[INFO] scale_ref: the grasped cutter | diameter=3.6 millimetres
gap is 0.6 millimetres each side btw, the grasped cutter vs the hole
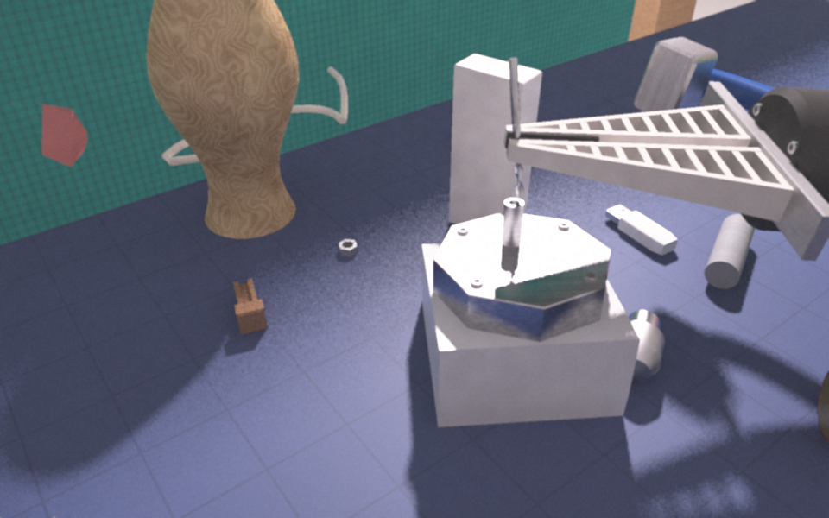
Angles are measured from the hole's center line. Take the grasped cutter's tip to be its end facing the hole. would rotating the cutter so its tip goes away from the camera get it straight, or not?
yes
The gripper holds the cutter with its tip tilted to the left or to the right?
The tip is tilted to the right.
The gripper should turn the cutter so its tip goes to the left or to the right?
So the tip goes to the left.
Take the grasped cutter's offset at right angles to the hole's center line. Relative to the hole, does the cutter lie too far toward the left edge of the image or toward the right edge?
It lies too far toward the right edge.
